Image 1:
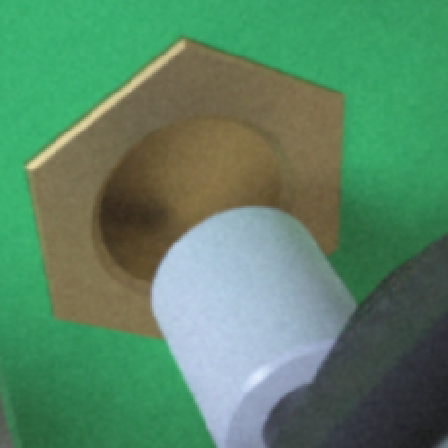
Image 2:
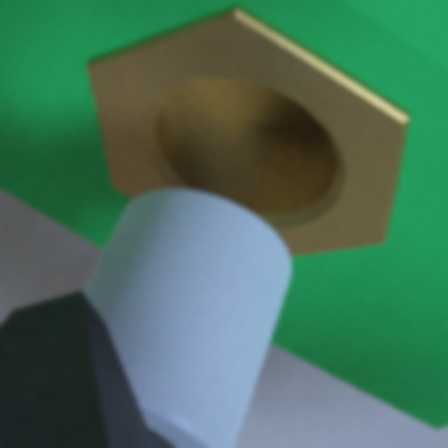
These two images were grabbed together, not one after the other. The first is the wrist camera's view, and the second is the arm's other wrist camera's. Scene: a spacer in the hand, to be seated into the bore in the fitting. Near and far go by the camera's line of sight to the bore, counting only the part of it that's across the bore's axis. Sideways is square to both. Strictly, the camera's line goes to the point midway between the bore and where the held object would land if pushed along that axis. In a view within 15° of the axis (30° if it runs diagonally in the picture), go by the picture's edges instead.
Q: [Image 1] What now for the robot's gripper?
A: It's lined up and straight, so push it straight in.
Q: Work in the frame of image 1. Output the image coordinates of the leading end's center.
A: (235, 283)
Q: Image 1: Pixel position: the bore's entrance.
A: (195, 213)
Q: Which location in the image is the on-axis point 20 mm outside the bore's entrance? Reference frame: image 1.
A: (271, 346)
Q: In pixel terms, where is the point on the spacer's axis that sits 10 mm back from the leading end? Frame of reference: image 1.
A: (276, 354)
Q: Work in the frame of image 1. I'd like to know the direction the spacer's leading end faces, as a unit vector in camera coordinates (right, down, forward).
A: [-0.33, -0.70, 0.63]
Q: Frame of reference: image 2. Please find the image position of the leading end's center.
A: (204, 250)
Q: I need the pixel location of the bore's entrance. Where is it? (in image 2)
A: (240, 159)
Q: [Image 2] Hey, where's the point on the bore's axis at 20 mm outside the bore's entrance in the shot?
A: (168, 336)
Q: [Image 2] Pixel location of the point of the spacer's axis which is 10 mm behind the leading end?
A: (163, 347)
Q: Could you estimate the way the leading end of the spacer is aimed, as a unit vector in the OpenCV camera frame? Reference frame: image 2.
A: [0.38, -0.67, 0.64]
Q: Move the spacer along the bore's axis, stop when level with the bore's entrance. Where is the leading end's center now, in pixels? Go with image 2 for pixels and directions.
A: (240, 159)
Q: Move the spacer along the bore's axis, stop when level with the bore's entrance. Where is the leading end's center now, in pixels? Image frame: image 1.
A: (196, 213)
